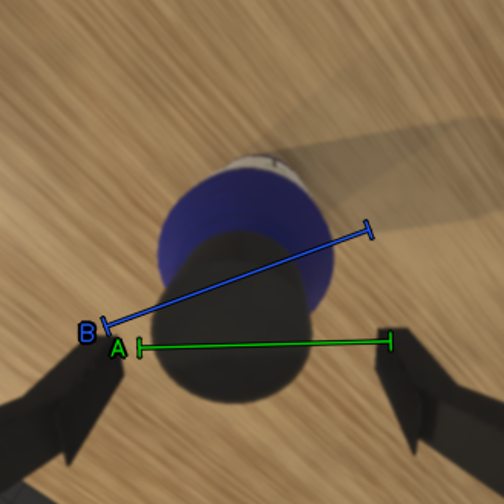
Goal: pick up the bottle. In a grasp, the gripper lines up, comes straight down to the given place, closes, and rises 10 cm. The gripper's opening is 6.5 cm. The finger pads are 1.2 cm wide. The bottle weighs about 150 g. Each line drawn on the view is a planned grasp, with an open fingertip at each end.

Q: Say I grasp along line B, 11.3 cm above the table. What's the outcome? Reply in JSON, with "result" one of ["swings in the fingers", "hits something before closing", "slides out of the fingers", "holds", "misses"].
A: {"result": "holds"}
